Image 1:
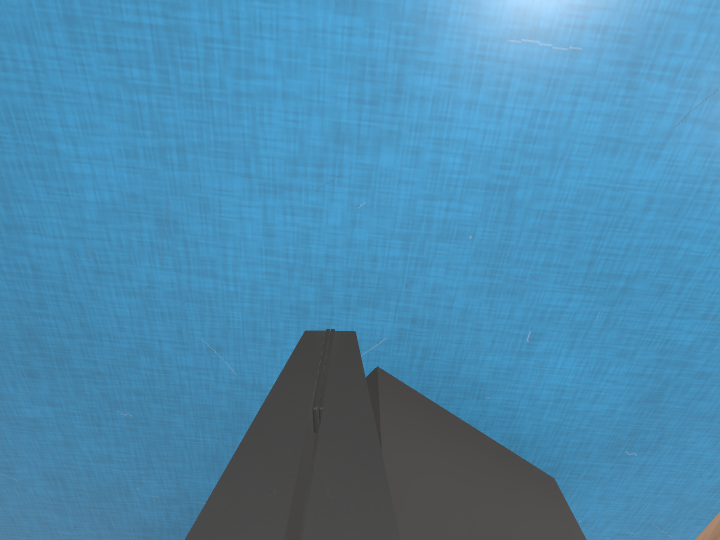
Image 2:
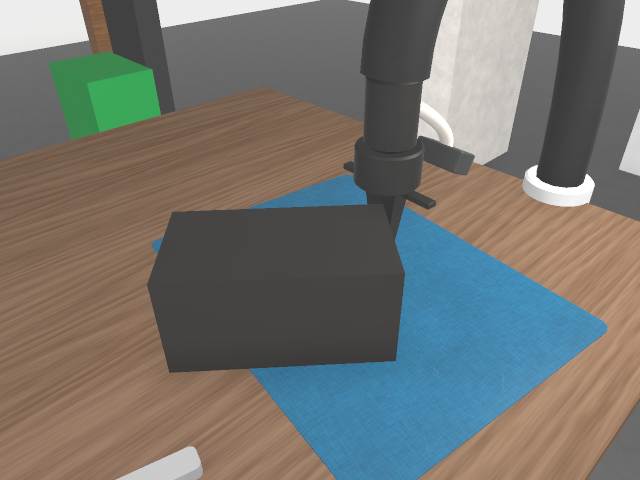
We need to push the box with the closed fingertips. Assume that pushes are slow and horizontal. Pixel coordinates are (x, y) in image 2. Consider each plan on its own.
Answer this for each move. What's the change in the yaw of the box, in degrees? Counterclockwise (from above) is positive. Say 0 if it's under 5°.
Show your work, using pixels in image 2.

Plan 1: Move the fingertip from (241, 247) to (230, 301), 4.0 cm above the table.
Center of mass: (281, 284)
Looking along the push, its line passes 4.6 cm right of the center of mass.
Pushing on the right turns it counterclockwise.
Answer: 34

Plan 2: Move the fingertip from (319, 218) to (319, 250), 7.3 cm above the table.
Center of mass: (281, 284)
Looking along the push, its line passes 3.6 cm left of the center of mass.
Pushing on the left turns it clockwise.
Answer: -19

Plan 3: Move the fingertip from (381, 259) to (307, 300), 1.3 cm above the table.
Center of mass: (281, 284)
Looking along the push, its line passes 0.1 cm left of the center of mass.
The fingertip meets that side 53° from head-on, so it slides along it, and the force ends up left of the center of mass.
That turns it clockwise.
Answer: -8

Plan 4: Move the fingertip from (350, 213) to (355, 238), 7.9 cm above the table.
Center of mass: (281, 284)
Looking along the push, its line passes 7.2 cm left of the center of mass.
Pushing on the left turns it clockwise.
Answer: -15
